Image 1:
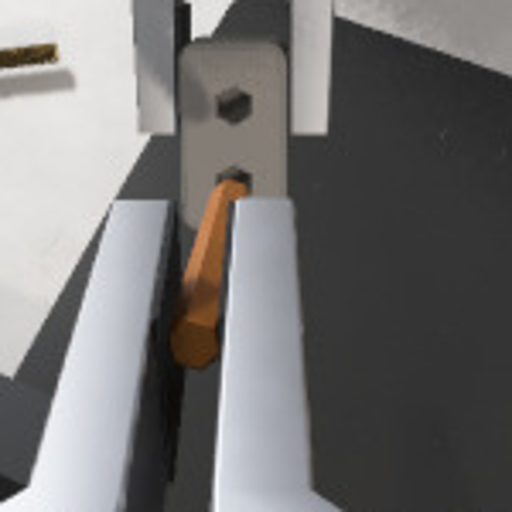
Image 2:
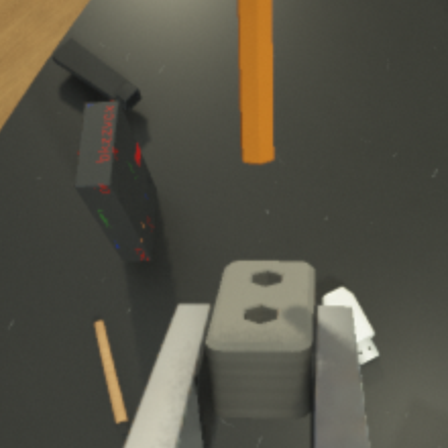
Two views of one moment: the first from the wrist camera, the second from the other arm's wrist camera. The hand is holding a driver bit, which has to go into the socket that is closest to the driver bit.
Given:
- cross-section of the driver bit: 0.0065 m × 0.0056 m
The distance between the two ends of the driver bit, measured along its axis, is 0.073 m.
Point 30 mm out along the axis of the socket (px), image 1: (224, 223)
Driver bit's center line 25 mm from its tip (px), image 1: (221, 235)
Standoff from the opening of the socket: 26.4 mm
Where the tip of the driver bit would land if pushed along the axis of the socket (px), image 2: (260, 285)
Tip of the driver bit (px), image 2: (257, 159)
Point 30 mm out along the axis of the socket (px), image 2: (263, 136)
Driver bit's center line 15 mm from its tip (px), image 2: (255, 81)
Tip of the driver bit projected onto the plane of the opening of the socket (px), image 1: (239, 166)
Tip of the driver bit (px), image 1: (230, 197)
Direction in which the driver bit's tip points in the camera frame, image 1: [-0.04, -0.26, 0.97]
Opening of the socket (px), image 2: (266, 277)
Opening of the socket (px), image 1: (234, 184)
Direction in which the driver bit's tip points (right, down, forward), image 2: [-0.02, 0.85, 0.52]

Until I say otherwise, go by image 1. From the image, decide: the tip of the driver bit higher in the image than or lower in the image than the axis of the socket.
Higher

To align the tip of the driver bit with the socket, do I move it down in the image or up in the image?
Down

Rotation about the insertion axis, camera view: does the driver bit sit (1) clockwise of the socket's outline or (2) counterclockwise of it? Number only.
2
